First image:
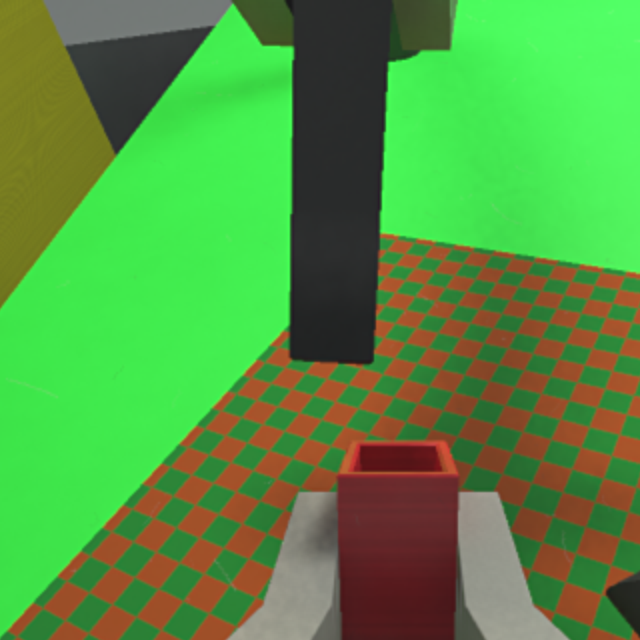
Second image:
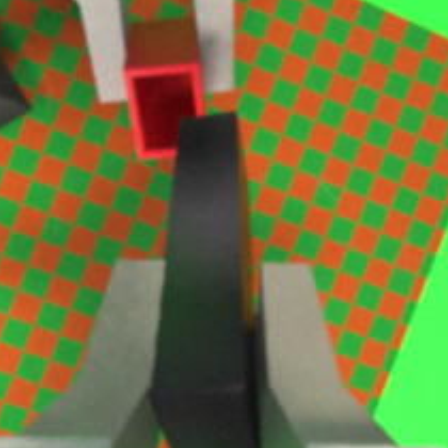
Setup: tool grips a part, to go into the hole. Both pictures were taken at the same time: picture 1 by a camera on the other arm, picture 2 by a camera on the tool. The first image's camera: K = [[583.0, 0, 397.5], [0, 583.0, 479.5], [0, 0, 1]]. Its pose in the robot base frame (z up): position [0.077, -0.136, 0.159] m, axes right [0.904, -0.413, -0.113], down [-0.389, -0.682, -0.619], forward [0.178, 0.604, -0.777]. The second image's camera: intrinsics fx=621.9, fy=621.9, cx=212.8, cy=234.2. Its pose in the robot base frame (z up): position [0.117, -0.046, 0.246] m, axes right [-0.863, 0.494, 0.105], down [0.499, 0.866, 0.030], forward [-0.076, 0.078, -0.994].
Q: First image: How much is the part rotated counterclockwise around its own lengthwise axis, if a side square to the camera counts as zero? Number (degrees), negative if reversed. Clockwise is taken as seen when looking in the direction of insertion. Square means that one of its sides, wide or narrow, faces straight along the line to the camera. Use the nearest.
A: -1
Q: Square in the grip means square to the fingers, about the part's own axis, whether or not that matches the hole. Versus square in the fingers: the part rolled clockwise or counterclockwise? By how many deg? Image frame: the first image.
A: counterclockwise, 11°
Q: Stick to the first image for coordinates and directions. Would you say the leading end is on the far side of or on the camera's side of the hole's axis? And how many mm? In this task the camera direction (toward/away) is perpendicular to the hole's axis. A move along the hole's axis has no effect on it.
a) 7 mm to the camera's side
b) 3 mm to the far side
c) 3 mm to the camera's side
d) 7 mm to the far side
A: b
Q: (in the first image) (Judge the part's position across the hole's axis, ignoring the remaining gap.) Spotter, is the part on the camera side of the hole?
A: No
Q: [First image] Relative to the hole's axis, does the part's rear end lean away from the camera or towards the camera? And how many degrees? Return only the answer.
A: 0°
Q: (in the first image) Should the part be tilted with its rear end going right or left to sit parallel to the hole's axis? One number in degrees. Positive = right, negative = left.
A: -4
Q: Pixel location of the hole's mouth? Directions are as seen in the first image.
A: (397, 455)
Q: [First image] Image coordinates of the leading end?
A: (332, 359)
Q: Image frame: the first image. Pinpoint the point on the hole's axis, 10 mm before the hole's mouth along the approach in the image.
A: (397, 401)
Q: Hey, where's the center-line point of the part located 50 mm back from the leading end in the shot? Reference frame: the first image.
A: (342, 38)
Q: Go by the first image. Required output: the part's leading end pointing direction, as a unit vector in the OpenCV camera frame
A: [-0.06, 0.96, 0.26]
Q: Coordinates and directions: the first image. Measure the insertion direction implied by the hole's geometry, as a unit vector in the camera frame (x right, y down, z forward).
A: [0.00, 0.96, 0.27]
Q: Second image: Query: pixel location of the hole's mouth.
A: (167, 114)
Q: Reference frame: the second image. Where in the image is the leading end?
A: (215, 150)
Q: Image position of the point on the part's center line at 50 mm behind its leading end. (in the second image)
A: (212, 289)
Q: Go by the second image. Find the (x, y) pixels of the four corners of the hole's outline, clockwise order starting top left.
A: (132, 78), (192, 72), (200, 147), (145, 152)
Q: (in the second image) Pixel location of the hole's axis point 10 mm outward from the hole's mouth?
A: (167, 132)
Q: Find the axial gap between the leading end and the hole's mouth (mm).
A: 17 mm
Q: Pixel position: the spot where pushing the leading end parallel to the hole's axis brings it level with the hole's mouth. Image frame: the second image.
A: (212, 117)
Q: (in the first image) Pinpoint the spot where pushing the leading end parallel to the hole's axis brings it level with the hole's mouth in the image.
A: (335, 453)
